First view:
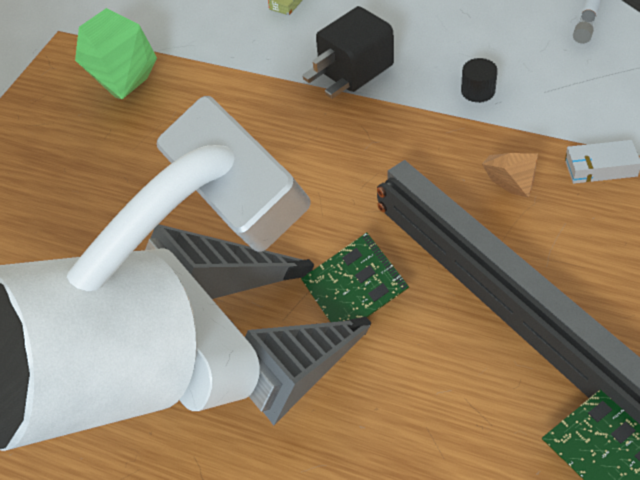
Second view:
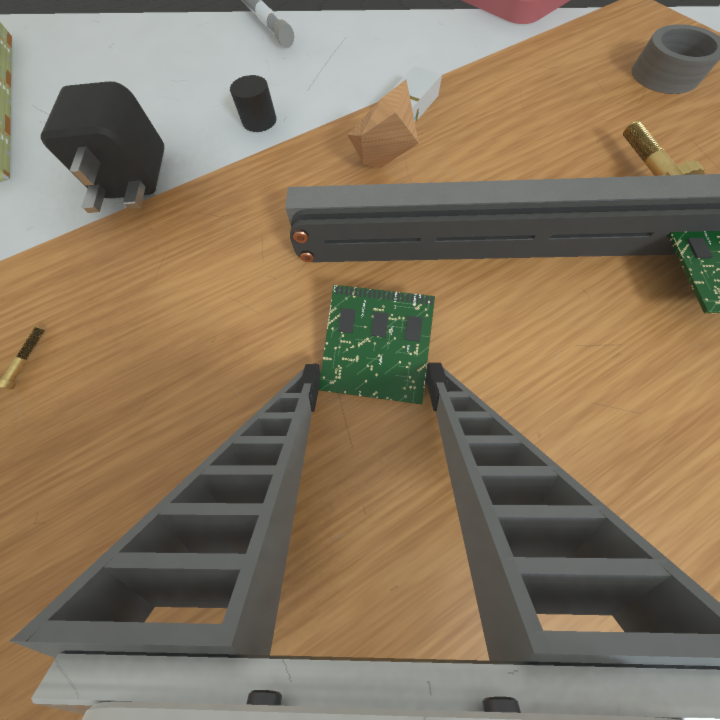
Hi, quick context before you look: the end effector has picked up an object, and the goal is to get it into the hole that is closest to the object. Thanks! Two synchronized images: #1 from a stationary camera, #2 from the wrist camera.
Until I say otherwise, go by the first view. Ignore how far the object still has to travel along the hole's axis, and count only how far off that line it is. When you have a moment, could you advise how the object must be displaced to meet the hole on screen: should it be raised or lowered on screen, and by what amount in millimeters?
Raised, 4.1 mm
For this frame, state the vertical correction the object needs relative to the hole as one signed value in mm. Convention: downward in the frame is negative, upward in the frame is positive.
+4.1 mm
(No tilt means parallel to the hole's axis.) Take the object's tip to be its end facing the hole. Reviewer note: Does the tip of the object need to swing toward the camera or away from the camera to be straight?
The tip needs to swing 18° away from the camera.
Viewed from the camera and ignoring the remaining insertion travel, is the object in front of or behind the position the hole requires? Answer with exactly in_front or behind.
in_front
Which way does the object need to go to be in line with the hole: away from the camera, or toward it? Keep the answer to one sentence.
It needs to go away from the camera.
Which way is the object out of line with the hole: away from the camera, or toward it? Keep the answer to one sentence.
It is out of line toward the camera.
